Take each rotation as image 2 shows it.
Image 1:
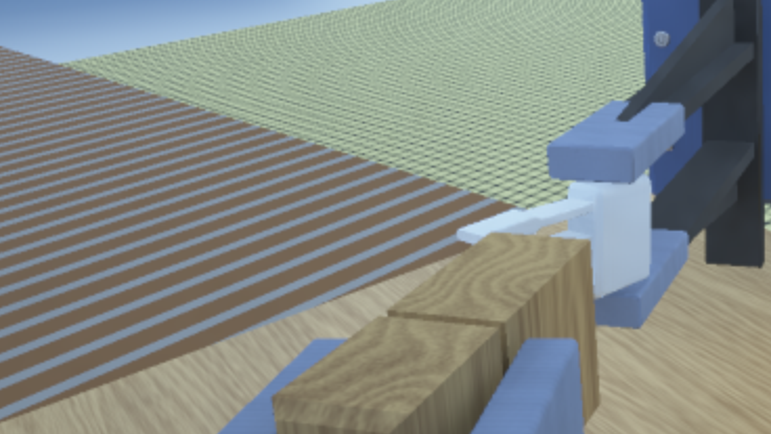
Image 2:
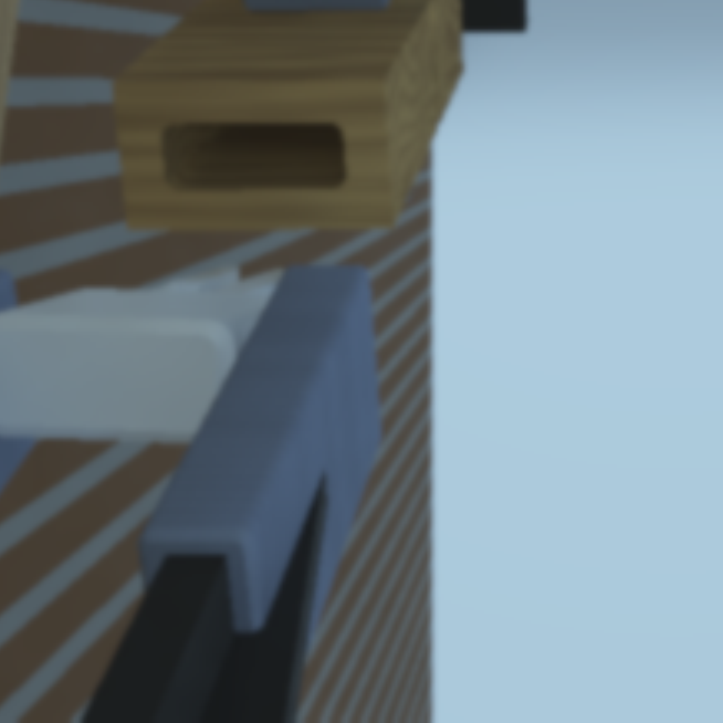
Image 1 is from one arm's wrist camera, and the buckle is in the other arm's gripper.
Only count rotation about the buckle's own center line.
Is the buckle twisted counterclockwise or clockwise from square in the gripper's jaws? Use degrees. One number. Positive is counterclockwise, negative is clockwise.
-1
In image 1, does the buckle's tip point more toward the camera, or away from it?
toward
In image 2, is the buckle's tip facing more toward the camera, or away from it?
away
